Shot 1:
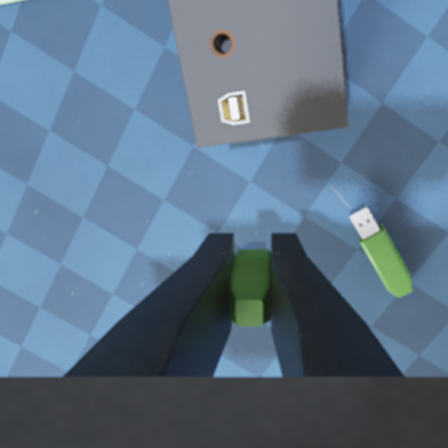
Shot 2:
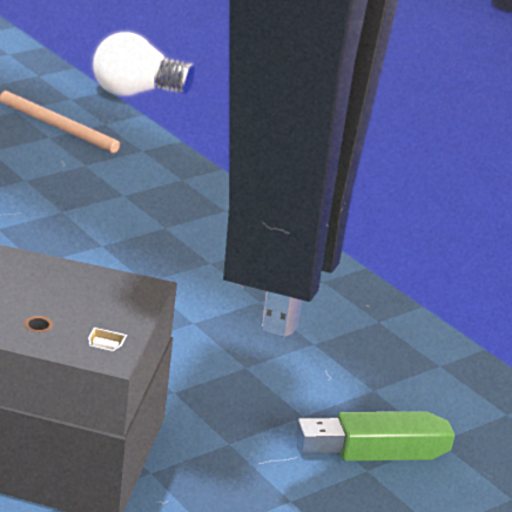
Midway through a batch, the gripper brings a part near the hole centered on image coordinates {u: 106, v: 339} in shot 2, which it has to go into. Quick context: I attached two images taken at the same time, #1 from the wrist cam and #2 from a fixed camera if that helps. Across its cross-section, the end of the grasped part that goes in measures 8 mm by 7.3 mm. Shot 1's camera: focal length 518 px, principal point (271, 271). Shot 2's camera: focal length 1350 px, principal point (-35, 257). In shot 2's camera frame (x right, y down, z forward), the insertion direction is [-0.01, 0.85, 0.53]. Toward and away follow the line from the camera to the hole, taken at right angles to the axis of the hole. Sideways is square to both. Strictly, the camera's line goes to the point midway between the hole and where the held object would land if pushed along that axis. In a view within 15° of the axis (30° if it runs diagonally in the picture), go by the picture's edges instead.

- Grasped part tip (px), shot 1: (254, 253)
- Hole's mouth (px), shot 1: (233, 108)
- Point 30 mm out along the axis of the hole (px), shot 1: (215, 121)
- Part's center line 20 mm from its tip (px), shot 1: (252, 276)
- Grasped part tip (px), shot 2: (278, 328)
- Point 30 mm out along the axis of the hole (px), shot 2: (113, 243)
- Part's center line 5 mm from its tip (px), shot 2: (280, 311)
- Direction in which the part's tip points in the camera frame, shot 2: [-0.02, 0.90, 0.44]
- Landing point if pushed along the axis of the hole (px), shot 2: (270, 374)
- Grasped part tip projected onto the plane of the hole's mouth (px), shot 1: (259, 238)
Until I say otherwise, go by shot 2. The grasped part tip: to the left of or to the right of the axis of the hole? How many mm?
43.2 mm right
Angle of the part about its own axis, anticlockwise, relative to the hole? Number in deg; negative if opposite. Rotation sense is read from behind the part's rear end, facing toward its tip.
-8
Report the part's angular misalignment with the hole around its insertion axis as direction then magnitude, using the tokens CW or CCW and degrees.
CW 8
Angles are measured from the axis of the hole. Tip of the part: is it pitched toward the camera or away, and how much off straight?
Toward, 6°
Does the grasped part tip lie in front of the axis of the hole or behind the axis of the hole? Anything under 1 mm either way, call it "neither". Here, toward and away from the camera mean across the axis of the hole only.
In front
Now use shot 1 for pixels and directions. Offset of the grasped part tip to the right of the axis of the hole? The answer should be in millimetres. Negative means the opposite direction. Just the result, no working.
+28.8
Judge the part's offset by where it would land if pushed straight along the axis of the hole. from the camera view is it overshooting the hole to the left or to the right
to the right
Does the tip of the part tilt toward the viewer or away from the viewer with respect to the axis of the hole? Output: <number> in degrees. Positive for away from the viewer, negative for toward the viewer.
+5
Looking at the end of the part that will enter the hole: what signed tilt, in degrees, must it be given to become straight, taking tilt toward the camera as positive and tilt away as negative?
5°
